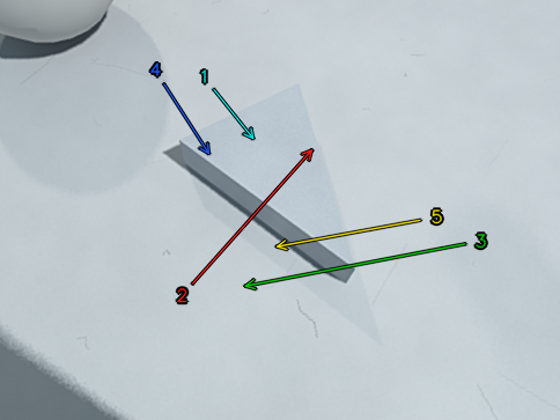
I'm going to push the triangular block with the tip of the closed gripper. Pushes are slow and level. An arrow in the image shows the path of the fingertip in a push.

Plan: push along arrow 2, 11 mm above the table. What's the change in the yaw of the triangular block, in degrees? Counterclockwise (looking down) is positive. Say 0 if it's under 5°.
29
